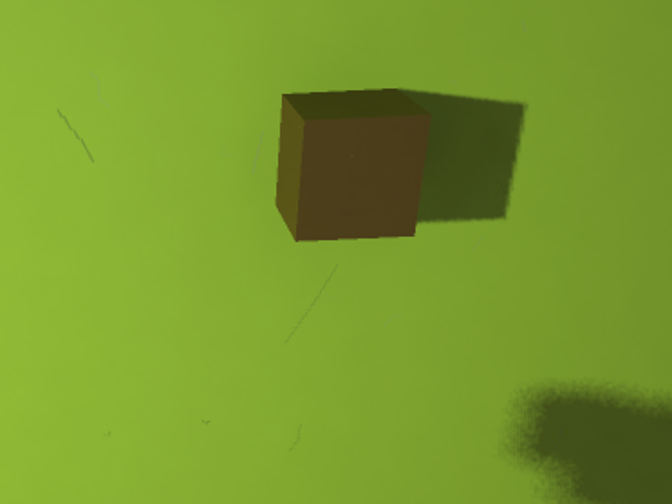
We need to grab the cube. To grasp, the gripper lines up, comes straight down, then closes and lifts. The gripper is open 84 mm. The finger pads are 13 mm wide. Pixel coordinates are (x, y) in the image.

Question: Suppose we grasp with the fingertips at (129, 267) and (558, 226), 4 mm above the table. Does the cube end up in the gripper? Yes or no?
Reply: No
